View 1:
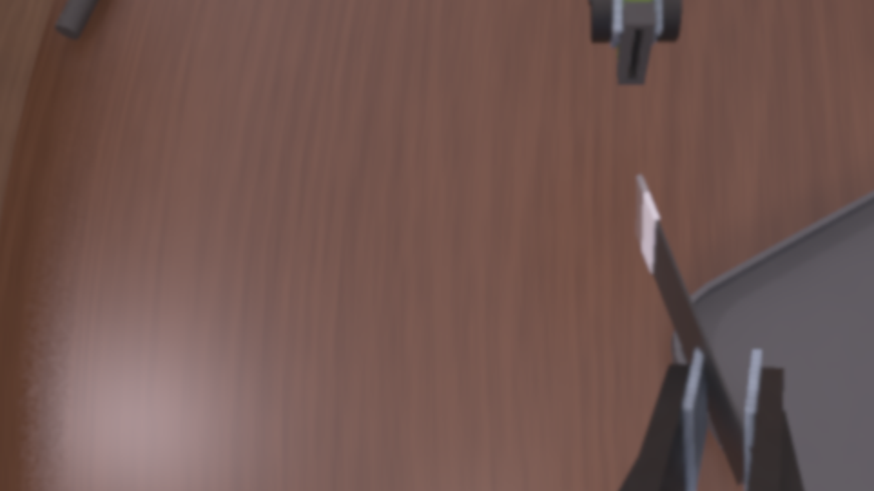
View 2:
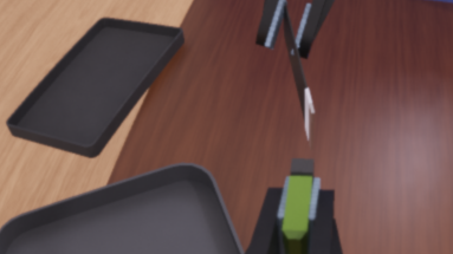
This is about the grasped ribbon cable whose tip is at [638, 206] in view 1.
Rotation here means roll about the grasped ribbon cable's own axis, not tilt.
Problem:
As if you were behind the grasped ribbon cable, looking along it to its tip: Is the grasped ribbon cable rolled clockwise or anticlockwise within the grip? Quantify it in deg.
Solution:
clockwise, 10 deg
